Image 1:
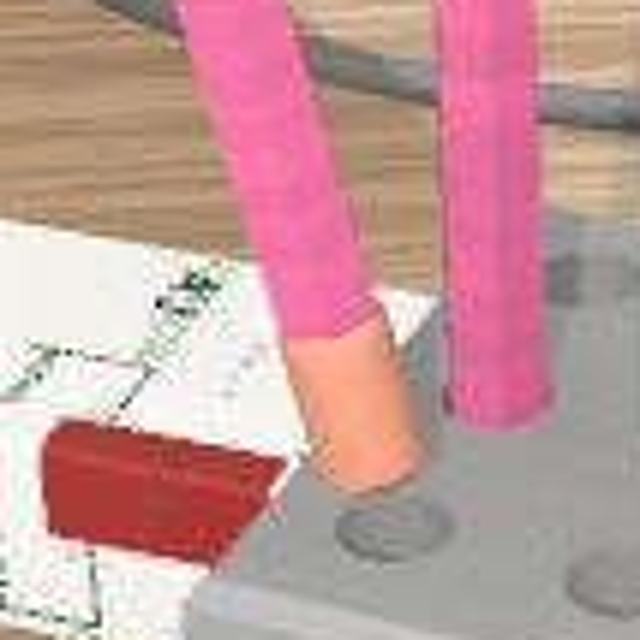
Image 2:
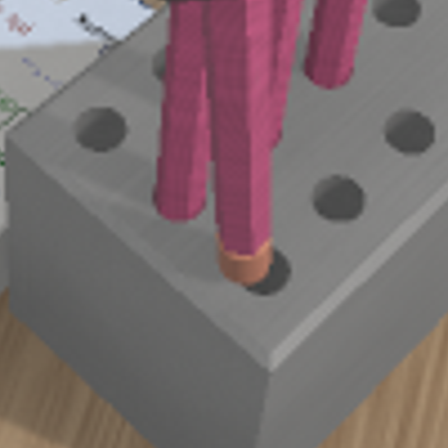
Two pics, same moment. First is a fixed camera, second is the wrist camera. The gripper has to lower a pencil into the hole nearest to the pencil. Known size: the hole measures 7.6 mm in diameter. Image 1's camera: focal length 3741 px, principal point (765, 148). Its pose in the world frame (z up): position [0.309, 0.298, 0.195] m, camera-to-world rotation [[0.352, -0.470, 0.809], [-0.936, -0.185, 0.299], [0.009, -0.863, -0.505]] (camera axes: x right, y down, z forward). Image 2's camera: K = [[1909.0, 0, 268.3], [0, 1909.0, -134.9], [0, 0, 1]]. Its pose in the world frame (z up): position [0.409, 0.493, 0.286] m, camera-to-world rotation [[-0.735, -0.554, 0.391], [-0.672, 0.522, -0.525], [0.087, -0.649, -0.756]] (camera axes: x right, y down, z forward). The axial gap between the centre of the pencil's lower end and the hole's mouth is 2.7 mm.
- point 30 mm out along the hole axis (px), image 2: (283, 151)
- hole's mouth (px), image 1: (395, 526)
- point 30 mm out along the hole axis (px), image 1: (374, 117)
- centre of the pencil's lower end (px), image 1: (376, 470)
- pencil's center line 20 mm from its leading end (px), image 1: (294, 206)
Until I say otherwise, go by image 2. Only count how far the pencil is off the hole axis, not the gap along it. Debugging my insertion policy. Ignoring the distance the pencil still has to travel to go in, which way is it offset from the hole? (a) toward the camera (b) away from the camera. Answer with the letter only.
a
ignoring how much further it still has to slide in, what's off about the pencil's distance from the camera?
it's too close
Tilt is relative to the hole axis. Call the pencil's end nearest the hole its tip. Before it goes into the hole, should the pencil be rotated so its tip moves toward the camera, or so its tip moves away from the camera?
It should be rotated so its tip moves toward the camera.
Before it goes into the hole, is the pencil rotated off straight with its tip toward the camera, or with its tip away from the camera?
It's rotated with its tip away from the camera.
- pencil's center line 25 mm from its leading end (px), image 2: (242, 196)
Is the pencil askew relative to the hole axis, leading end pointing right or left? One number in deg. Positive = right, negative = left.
3.4
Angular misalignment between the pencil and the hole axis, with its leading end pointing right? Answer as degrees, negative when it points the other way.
3.4
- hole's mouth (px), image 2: (262, 269)
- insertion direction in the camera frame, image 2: [-0.09, 0.65, 0.76]
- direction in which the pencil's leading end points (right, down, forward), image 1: [0.20, 0.85, 0.49]
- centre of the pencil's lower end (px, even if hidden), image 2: (244, 261)
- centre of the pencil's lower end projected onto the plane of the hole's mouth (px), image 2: (242, 271)
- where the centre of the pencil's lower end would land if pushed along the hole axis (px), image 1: (378, 504)
